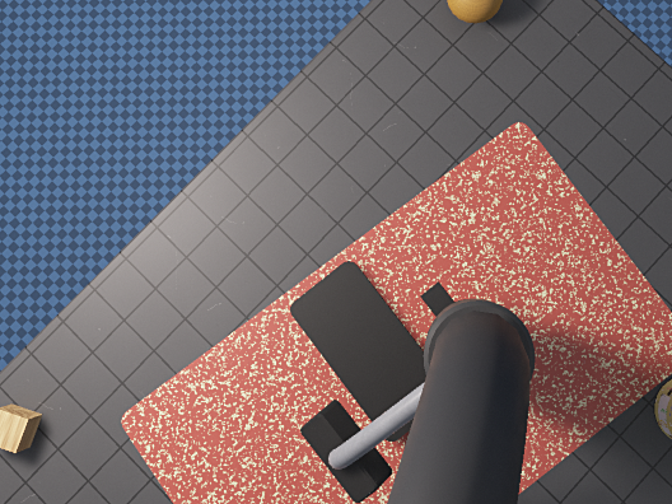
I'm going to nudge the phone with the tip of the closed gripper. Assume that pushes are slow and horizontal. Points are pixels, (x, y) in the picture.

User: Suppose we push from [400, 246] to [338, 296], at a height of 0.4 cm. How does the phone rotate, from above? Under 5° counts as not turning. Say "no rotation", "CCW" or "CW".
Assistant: CCW
